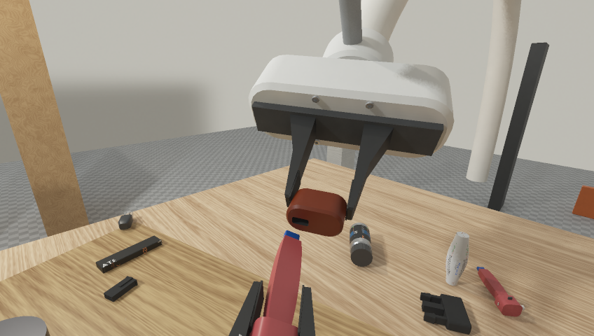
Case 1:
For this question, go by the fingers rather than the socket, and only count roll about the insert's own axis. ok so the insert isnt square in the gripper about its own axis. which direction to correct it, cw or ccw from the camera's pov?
ccw

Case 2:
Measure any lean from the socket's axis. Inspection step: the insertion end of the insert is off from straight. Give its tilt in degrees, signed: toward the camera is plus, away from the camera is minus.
-3.6°

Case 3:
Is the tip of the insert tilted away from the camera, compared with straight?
Yes

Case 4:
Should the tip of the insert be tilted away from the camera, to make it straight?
No

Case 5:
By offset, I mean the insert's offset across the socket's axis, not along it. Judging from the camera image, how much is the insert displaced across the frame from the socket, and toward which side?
1.4 mm toward the left

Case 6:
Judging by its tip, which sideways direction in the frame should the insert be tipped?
Right

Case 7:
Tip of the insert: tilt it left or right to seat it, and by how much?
Right by 9.7°

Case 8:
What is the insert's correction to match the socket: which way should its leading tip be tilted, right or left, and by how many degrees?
Right, 9.7 degrees

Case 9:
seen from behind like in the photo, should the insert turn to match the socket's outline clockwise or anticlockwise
anticlockwise

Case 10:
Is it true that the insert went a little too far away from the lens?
Yes

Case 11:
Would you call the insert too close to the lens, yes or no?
No

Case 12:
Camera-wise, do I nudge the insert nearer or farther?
nearer
